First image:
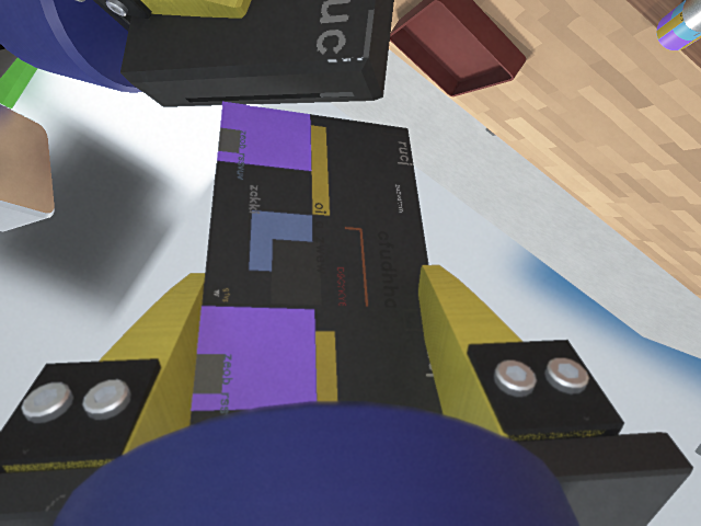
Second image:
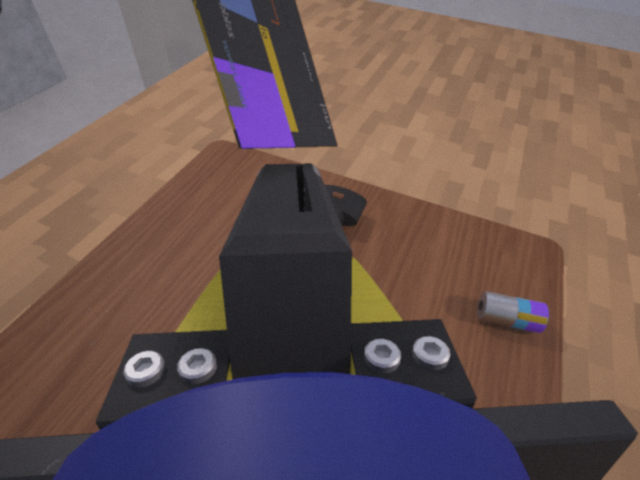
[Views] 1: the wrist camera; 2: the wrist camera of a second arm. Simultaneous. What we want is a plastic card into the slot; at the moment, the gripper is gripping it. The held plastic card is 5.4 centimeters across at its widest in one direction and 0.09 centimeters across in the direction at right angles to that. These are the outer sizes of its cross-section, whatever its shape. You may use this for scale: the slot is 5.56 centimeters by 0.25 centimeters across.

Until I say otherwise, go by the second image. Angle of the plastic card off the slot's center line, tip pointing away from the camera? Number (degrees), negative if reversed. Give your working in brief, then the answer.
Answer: If it were straight, the plastic card would be seen about 84° from end-on
It's seen about 98° from end-on
Its rear end leans 98 - 84 = 14° away from the camera, so its tip points toward the camera
Answer: -14
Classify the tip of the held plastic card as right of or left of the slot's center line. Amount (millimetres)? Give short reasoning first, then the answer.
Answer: Tip at (298, 147), slot at (301, 182)
Gap along the axis ≈ 6.5 mm
Pushed straight in, it lands at (299, 170)
Its miss has a component of 1.8 px left
Scale that way ≈ 3.74 px/mm
Offset = 1.8 / 3.74 = 0.5 mm
Answer: left, 0.5 mm
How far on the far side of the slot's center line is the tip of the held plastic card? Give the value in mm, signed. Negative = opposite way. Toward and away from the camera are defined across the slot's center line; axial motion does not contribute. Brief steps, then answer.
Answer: The second image: tip at (298, 147), slot at (301, 182)
The first image: tip at (319, 116), slot at (265, 97)
Let g be the gap along the axis, d the offset away from the second image's camera, and s the offset to the right in the second image
s ≈ -0.5 mm
In the second image it looks 9.9 mm out along the axis: 0.98 g + 0.19 d = 9.9
In the first image it looks 15.9 mm across the axis (right is positive): 0.87 d + 0.5 s = 15.9
Solving: g = 6.5 mm, d = 18.6 mm
Answer: +18.6
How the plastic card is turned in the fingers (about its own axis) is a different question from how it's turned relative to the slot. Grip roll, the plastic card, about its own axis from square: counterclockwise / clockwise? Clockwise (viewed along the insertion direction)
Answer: clockwise
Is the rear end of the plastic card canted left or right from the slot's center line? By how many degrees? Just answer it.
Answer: left, 15 deg
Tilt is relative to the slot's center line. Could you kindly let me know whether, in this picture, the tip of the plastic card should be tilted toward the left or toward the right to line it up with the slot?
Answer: The tip should be tilted toward the left.
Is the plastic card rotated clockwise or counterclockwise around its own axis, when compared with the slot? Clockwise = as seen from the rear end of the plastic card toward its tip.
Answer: clockwise
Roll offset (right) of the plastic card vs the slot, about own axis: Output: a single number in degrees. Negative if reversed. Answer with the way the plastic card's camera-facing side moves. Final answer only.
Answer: -29
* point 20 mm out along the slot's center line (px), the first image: (255, 160)
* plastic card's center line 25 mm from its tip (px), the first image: (322, 187)
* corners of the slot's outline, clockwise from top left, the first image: (184, 98), (352, 91), (354, 96), (189, 102)
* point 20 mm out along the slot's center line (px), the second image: (299, 95)
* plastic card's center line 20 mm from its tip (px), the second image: (278, 77)
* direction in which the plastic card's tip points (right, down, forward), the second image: [0.29, 0.95, 0.09]
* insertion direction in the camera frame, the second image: [0.01, 0.94, 0.33]
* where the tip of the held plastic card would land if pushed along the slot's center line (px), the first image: (322, 95)
